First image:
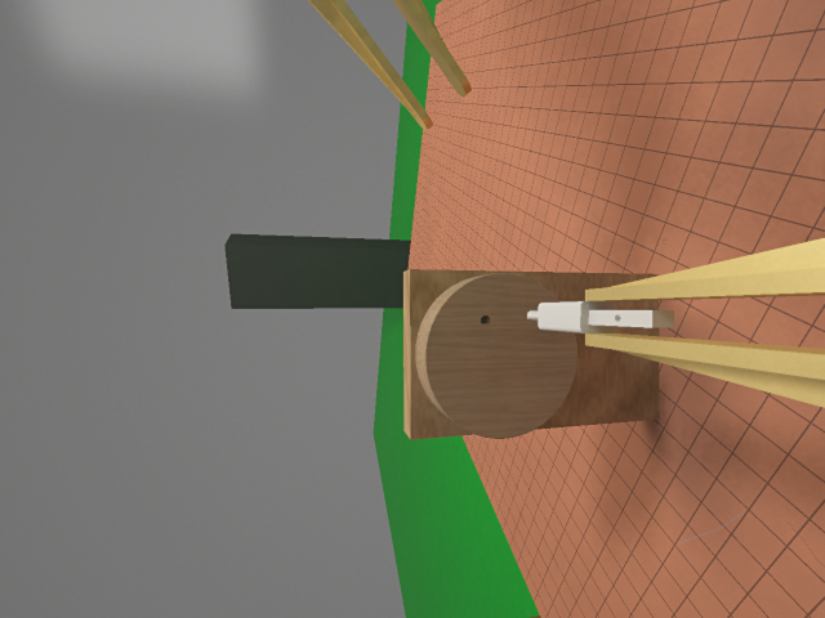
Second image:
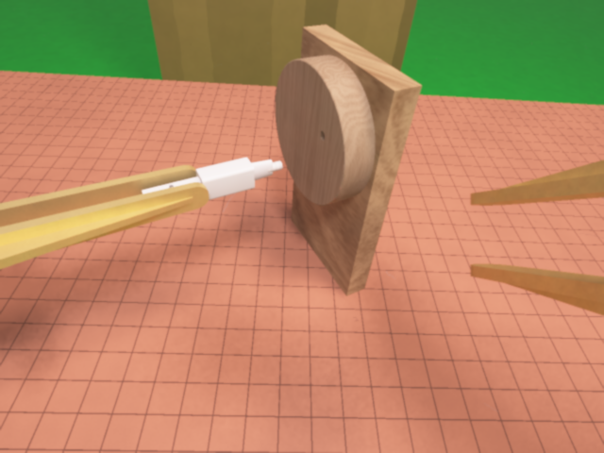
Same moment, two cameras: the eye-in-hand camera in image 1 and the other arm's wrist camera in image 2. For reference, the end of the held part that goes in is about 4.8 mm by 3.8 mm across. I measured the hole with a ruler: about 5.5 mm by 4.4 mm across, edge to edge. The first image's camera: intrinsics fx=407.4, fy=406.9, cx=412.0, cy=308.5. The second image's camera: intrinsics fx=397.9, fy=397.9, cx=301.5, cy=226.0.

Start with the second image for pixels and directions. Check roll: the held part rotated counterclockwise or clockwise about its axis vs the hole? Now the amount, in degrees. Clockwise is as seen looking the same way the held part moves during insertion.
Hard to tell from this view: somewhere between 14° clockwise and 20° counterclockwise. I'd look again from closer, or from another side.
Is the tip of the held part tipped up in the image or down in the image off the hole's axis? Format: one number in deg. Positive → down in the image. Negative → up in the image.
0
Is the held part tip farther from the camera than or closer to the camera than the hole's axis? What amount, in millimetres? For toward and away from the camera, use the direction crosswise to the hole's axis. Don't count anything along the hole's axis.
4.4 mm farther
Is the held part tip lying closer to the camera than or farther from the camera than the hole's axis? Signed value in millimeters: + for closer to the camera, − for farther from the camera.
-4.4
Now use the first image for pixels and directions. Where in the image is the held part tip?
(531, 315)
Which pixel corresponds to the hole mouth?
(485, 320)
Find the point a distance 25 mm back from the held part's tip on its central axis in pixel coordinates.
(564, 316)
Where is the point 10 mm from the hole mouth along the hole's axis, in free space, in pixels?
(493, 321)
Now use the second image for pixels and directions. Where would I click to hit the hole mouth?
(322, 135)
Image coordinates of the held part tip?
(280, 165)
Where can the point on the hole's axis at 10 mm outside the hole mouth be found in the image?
(306, 139)
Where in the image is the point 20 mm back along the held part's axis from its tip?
(246, 173)
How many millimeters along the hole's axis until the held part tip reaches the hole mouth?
26.7 mm
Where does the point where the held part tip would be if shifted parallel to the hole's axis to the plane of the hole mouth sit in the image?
(322, 154)
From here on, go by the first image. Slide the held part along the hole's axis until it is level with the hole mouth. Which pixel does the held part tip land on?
(504, 315)
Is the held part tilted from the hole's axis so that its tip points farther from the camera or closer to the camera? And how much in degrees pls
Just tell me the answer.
0°
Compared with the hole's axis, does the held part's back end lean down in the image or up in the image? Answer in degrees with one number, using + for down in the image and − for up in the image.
0
